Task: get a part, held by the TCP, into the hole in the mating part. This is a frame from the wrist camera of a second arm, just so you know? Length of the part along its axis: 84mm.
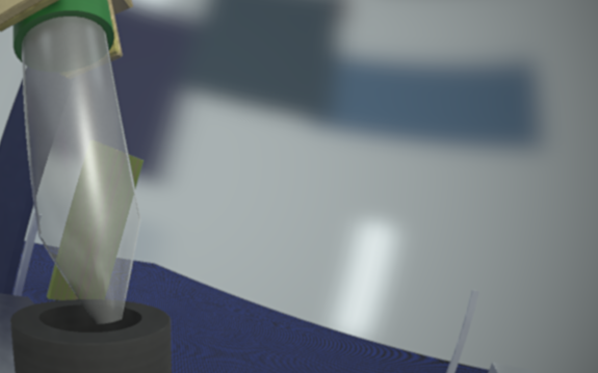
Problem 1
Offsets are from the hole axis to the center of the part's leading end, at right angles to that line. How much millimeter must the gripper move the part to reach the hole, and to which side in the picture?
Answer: 4.2 mm to the left

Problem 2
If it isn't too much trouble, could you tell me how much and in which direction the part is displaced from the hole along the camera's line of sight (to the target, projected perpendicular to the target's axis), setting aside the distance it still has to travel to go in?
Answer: 6.5 mm toward the camera

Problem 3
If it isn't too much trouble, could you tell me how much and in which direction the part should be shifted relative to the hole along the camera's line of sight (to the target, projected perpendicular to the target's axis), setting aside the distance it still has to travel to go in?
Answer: 6.5 mm away from the camera

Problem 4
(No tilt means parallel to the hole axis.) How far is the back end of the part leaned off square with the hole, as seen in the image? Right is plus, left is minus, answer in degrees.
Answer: -11°

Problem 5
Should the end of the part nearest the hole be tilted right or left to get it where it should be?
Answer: left

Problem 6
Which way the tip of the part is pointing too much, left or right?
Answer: It points too much to the right.

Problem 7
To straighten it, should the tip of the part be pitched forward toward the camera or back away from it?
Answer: The tip should be pitched back away from the camera.
